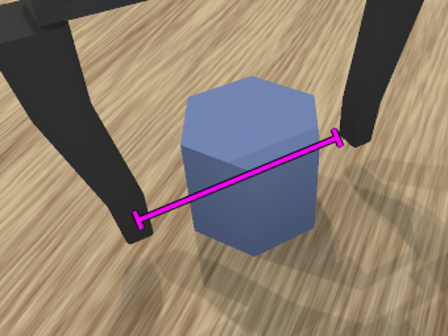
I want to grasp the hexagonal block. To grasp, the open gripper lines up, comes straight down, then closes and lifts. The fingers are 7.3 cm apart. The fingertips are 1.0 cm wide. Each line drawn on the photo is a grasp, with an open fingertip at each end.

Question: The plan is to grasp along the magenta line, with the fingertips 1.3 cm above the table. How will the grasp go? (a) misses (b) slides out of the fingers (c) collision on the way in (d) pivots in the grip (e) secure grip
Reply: e
